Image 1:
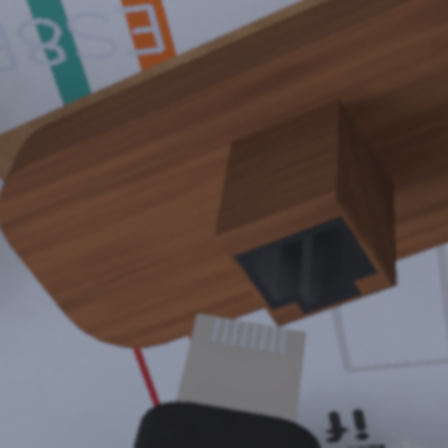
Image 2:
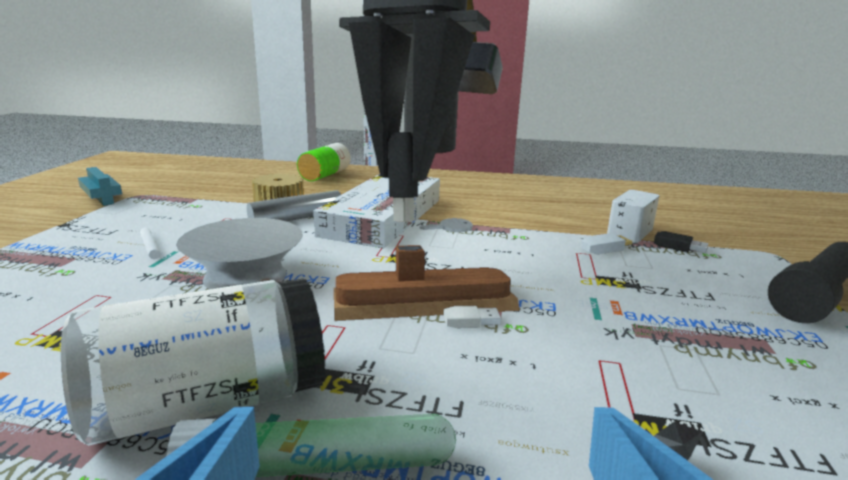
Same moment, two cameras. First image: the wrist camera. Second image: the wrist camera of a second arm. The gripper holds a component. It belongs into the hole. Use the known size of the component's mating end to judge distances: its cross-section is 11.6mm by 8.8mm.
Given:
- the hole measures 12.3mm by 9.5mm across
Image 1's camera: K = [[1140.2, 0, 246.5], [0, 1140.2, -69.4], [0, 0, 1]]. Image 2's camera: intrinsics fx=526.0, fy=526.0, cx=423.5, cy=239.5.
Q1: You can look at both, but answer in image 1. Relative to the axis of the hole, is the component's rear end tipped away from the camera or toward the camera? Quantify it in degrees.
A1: toward, 4 degrees

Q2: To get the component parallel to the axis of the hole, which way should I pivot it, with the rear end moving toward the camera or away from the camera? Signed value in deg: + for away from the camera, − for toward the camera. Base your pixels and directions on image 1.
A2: 4

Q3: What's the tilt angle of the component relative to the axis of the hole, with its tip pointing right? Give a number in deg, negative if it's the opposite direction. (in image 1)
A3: 2

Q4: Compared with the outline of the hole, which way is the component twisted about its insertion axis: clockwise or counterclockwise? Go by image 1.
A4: It's twisted clockwise.

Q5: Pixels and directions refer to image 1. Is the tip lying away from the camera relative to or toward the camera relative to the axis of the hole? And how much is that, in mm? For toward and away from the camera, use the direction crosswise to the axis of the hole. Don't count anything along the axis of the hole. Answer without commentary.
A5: toward, 2.9 mm

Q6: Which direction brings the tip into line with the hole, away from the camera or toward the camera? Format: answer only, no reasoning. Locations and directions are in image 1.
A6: away
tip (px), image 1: [248, 345]
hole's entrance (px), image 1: [305, 264]
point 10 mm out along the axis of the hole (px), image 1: [301, 326]
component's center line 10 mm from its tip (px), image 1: [235, 417]
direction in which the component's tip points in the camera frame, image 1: [0.13, -0.38, 0.92]
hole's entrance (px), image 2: [409, 247]
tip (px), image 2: [403, 221]
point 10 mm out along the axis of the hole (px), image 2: [409, 232]
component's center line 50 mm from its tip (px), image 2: [403, 140]
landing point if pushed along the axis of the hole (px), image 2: [403, 246]
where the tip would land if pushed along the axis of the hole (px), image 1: [261, 240]

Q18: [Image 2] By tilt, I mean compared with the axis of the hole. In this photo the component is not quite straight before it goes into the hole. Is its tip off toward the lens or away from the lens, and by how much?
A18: Toward the lens, 4°

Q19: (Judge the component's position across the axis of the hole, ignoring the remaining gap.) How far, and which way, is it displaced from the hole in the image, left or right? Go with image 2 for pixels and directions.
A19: 3.7 mm left
